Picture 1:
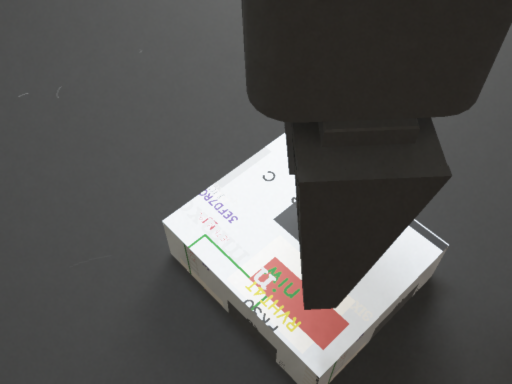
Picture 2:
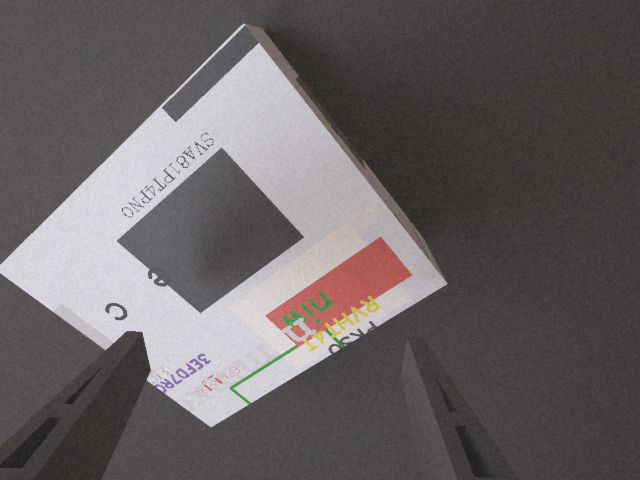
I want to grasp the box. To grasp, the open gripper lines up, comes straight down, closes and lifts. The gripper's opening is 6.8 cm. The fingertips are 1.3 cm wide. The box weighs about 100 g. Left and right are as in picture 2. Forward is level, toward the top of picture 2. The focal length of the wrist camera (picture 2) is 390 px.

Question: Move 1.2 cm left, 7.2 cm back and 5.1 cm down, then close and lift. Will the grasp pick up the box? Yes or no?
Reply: No

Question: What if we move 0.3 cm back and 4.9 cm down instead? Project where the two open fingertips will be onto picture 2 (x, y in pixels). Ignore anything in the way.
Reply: [200, 267] and [378, 272]

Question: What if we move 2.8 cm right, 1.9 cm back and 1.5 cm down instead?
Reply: [264, 362] and [476, 367]

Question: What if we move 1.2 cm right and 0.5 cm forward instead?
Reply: [189, 336] and [452, 342]
